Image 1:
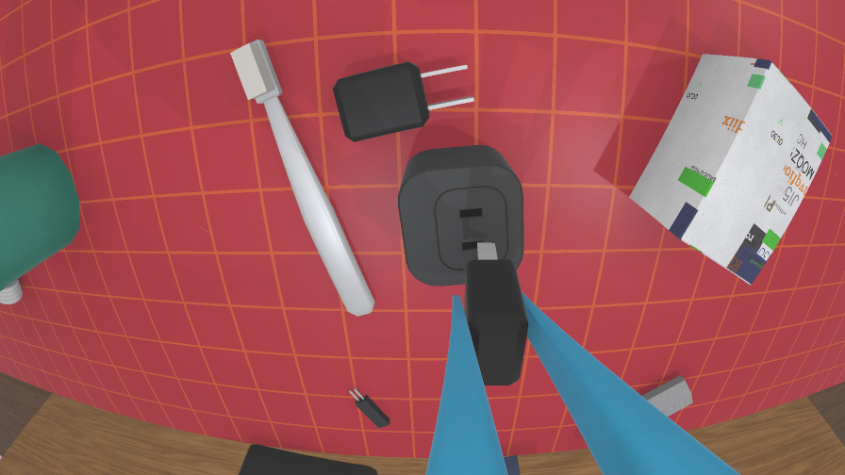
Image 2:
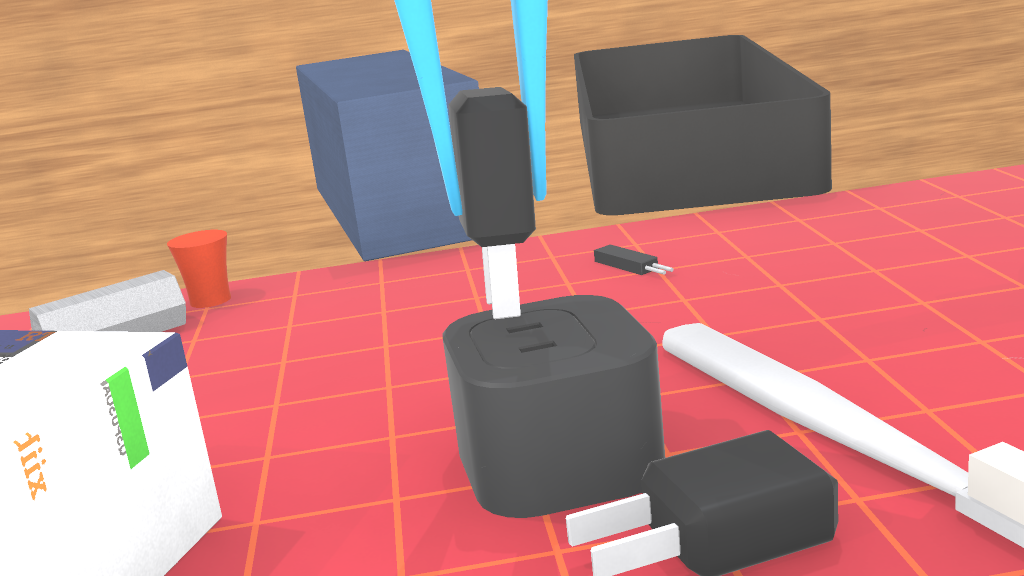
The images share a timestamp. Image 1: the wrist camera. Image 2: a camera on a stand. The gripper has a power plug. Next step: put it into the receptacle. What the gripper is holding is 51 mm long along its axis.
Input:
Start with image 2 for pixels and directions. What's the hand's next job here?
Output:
Swing the power plug's tail end 2° left and 4° towards the camera, pivoting on its tip. Twist it 4° counterclockwise, as seen from its tail end. Shift the power plug 0.006 m right and 0.010 m towards the camera. Then slide it straight in.
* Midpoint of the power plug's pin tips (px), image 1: (485, 259)
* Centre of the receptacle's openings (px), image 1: (472, 229)
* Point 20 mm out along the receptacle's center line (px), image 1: (477, 255)
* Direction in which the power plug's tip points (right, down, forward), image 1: [0.07, -0.47, 0.88]
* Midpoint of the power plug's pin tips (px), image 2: (503, 309)
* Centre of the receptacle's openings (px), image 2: (530, 336)
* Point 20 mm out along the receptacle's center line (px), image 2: (521, 254)
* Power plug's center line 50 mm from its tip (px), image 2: (485, 97)
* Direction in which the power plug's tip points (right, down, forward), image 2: [0.08, 0.96, 0.27]
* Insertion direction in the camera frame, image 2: [0.11, 0.94, 0.33]
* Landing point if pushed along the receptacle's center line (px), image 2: (505, 324)
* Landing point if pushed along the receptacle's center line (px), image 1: (484, 254)
